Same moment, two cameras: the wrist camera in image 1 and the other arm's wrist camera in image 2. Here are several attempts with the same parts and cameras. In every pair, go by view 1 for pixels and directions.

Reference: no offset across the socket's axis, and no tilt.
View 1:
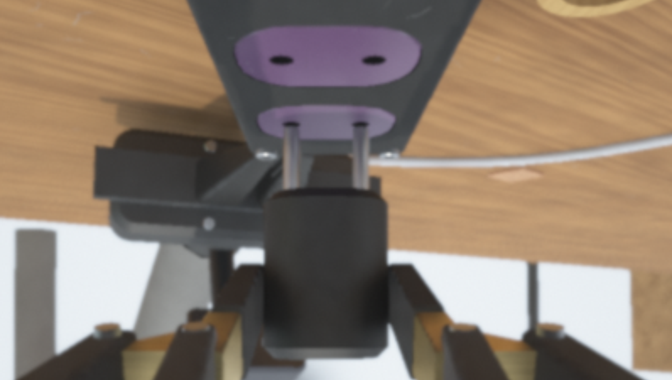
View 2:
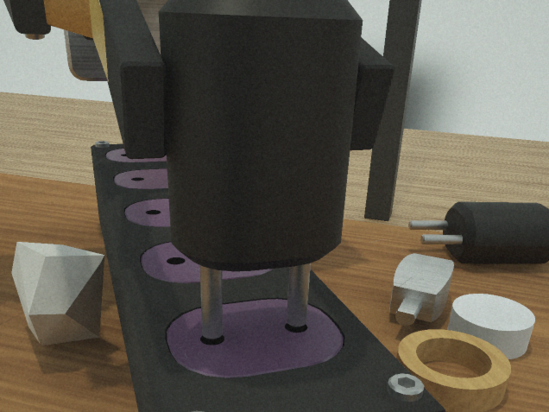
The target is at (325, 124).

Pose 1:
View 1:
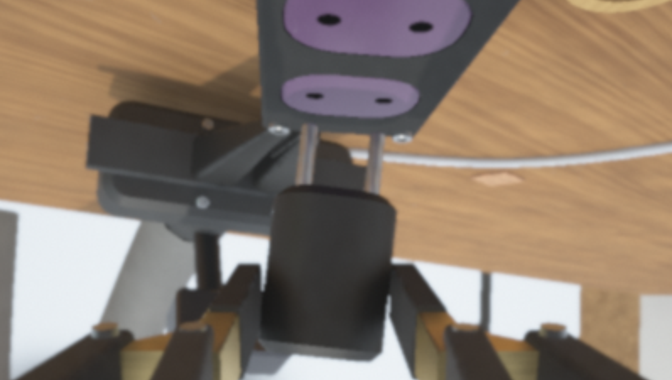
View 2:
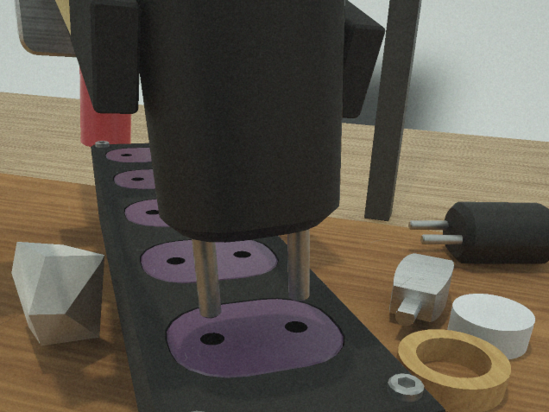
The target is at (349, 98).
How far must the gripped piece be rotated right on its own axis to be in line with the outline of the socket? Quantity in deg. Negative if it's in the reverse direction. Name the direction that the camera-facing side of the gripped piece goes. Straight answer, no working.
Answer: 0

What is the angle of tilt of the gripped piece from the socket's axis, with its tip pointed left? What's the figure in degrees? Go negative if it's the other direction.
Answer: -4

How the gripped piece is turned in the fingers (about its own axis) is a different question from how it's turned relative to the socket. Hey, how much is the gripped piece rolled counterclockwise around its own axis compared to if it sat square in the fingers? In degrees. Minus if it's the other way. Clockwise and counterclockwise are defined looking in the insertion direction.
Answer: -5
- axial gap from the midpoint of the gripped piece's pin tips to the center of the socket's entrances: 8.0 mm

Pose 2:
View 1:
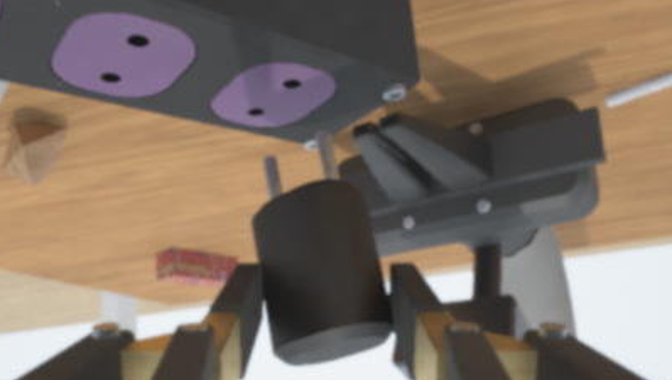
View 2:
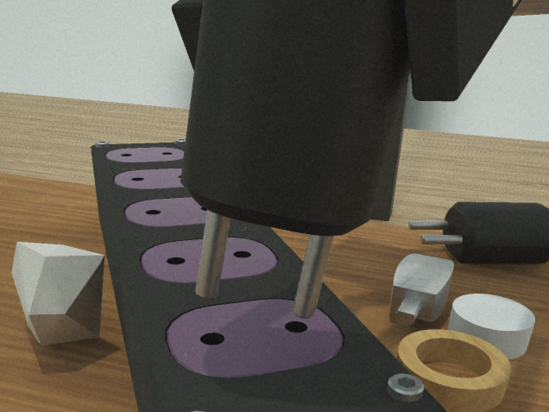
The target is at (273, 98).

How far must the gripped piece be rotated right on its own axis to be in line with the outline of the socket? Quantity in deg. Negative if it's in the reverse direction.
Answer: -22

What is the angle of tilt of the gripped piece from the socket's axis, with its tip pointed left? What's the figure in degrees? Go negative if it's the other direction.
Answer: 5

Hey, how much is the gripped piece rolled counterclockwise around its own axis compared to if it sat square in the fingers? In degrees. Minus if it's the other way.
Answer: 32
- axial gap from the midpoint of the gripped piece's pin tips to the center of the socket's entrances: 11.5 mm

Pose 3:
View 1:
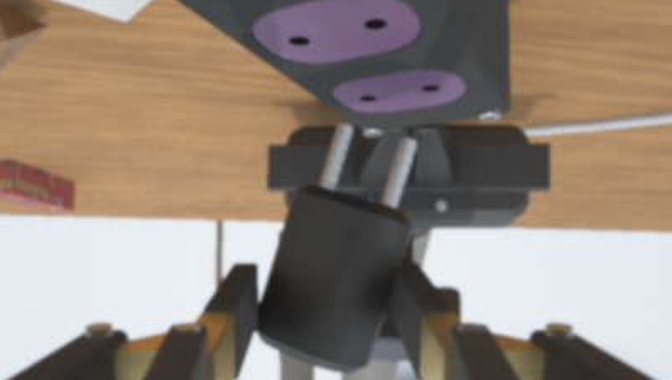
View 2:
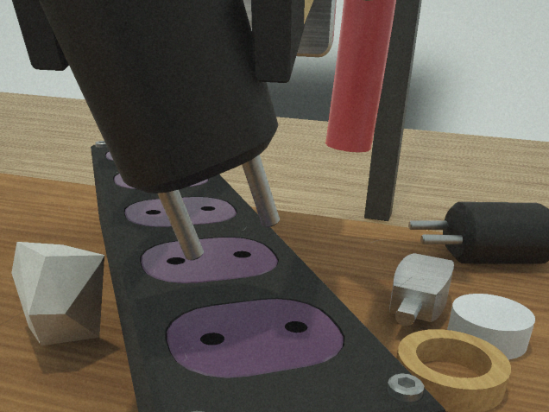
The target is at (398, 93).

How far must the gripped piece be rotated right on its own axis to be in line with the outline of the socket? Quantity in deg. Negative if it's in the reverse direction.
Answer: 0

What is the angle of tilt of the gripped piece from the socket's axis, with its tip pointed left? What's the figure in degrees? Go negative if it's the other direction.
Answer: -18

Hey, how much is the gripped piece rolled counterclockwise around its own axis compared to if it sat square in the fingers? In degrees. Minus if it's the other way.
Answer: 28
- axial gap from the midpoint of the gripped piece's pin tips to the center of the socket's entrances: 15.3 mm

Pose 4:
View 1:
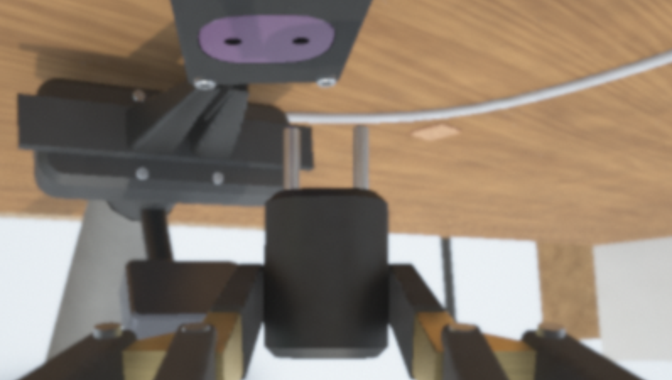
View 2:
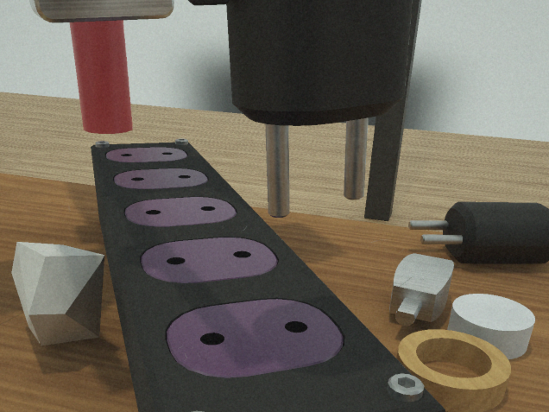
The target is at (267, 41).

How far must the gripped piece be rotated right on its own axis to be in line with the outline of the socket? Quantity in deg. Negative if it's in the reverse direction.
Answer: 12

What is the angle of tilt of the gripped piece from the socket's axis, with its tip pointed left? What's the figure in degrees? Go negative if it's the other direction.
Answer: -4

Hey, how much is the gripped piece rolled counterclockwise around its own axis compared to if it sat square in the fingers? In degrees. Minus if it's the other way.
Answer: 5
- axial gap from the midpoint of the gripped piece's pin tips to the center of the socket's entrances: 26.1 mm
